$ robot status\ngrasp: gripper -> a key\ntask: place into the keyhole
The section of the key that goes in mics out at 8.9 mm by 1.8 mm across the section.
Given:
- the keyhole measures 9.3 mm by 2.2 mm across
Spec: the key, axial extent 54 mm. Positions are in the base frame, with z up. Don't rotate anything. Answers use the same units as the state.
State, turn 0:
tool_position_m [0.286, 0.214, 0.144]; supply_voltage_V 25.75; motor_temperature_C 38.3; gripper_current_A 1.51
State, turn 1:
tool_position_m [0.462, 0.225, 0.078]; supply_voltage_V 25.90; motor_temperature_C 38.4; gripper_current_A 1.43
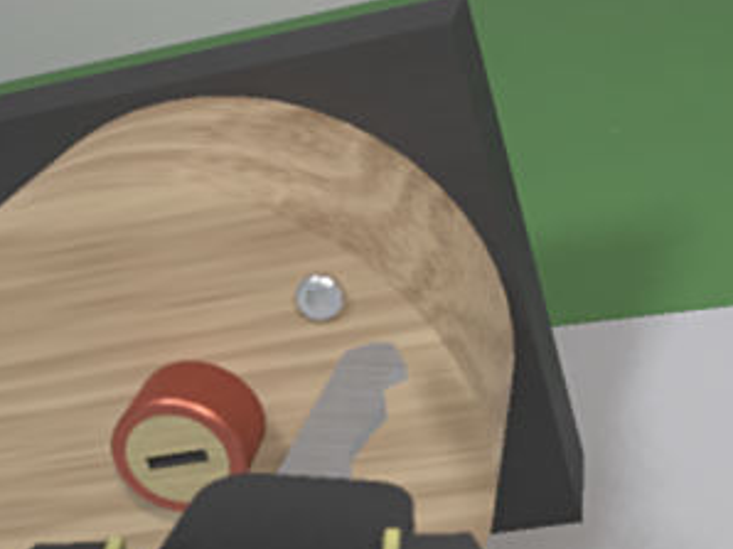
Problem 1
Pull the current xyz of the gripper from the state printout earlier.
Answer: [0.462, 0.225, 0.078]
